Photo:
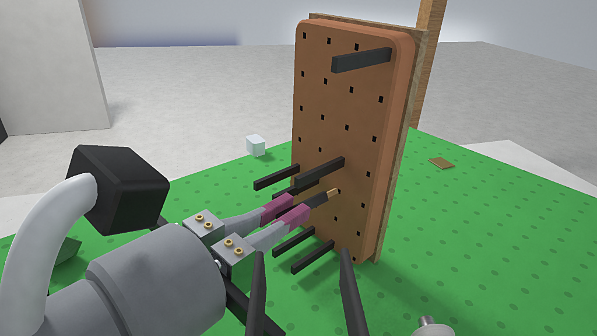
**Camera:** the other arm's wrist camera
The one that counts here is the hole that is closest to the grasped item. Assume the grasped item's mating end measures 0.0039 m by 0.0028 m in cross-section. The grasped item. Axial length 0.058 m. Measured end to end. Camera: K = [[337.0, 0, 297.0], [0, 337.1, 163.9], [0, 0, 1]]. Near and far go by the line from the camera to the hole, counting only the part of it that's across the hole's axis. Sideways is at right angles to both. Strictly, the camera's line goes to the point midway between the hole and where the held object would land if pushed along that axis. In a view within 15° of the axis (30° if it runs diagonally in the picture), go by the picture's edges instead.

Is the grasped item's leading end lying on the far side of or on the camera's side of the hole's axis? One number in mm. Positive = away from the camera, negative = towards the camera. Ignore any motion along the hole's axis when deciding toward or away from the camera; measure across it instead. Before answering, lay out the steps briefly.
Tip at (336, 190), hole at (339, 191)
Gap along the axis ≈ 0.2 mm
Pushed straight in, it lands at (336, 190)
Its miss has a component of 1.4 px away from the camera
Scale that way ≈ 0.85 px/mm
Offset = 1.4 / 0.85 = 1.6 mm
Answer: 1.6
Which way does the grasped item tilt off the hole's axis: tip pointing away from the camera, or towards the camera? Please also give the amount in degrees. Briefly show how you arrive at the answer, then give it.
Tip at (336, 190)
20 mm back along its center line: (318, 199)
If it were straight, that would be at (318, 200)
The difference has a component of 0.4 px away from the camera
At about 0.82 px/mm, that's 0.4 / 0.82 = 0.5 mm
Its back end leans asin(0.5 / 20) = 1° that way, so its tip points towards the camera
Answer: Towards, 1 deg
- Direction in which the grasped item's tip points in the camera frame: [0.76, -0.30, 0.58]
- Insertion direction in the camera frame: [0.74, -0.31, 0.60]
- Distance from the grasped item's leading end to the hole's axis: 2.2 mm
